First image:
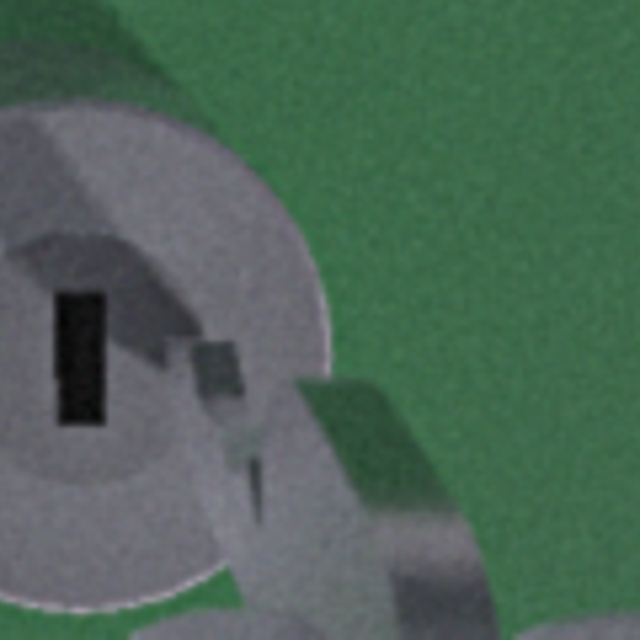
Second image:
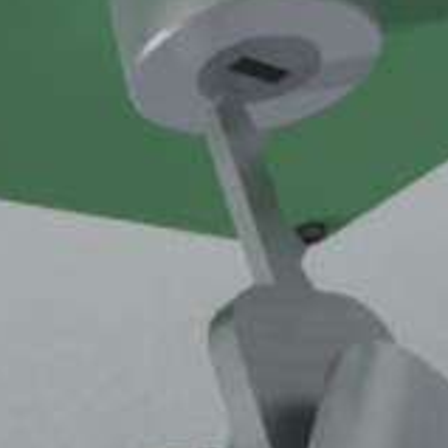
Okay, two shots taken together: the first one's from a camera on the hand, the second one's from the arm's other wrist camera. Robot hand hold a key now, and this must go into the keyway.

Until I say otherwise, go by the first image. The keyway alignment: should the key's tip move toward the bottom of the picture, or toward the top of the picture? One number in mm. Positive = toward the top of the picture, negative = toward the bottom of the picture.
0
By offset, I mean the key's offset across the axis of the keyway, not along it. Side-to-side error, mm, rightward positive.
5 mm
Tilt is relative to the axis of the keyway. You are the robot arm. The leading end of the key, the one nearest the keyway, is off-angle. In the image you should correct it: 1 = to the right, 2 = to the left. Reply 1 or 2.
2
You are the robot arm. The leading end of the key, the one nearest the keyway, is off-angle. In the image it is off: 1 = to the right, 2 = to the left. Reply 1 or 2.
1
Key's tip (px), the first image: (190, 357)
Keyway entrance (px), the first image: (80, 357)
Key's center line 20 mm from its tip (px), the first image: (287, 562)
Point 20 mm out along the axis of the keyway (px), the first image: (197, 562)
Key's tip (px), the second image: (224, 99)
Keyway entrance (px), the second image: (259, 70)
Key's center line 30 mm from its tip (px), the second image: (316, 366)
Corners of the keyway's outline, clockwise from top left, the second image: (225, 69), (243, 55), (292, 71), (274, 84)
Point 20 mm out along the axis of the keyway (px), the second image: (309, 250)
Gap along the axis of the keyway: 0 mm
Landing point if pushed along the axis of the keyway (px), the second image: (223, 97)
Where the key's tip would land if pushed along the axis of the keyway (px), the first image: (189, 355)
